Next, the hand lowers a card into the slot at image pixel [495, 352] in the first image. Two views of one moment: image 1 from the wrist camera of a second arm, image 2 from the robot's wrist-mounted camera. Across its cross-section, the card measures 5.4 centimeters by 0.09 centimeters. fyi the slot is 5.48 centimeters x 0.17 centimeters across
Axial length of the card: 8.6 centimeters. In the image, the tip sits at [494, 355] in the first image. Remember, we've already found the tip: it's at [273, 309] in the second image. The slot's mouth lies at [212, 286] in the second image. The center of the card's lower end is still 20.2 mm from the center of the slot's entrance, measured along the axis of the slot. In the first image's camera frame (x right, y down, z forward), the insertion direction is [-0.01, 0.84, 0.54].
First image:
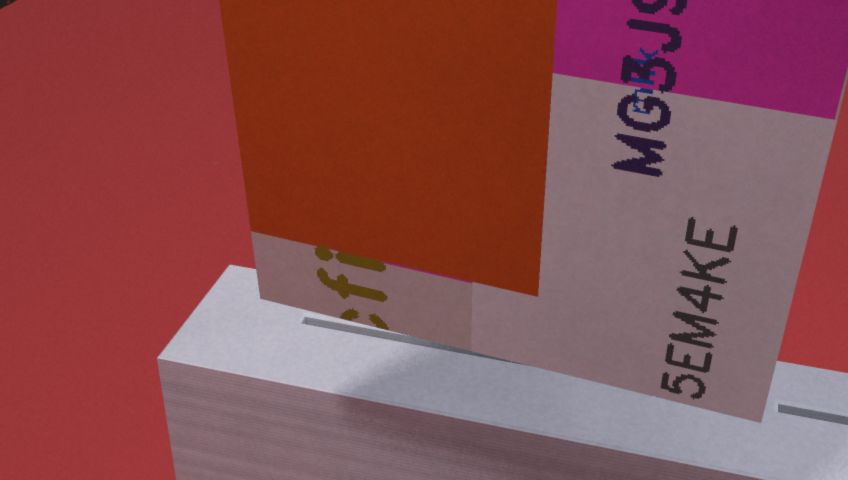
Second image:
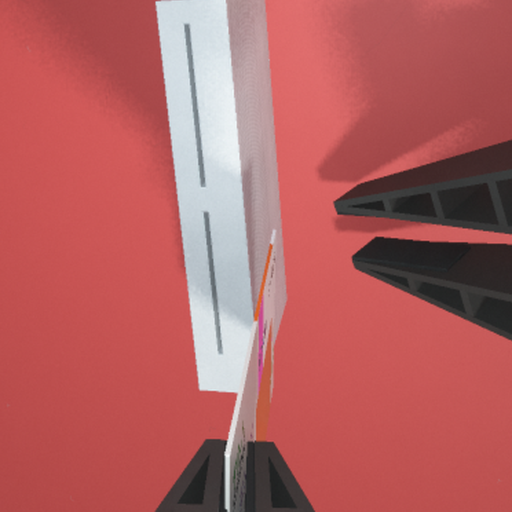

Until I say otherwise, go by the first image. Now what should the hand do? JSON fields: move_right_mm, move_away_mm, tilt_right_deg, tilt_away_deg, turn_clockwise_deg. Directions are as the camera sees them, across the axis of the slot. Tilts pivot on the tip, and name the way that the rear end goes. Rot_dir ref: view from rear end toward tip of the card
{"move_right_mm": 0.1, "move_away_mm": 25.6, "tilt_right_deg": 1, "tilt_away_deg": 4, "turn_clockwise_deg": -5}
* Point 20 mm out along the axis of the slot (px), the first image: [502, 226]
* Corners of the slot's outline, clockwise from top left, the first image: [309, 314], [700, 386], [699, 394], [304, 321]
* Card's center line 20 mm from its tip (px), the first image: [499, 196]
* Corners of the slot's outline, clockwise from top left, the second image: [203, 214], [208, 214], [222, 353], [217, 353]
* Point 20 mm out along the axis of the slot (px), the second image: [196, 318]
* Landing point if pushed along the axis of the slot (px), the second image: [283, 276]
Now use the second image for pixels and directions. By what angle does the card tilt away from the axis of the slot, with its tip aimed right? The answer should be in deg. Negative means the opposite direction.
-4.2
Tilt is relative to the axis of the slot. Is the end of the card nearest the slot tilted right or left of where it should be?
left
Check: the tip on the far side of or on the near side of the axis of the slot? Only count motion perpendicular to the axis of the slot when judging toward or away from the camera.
Near side
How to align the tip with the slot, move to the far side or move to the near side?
Far side
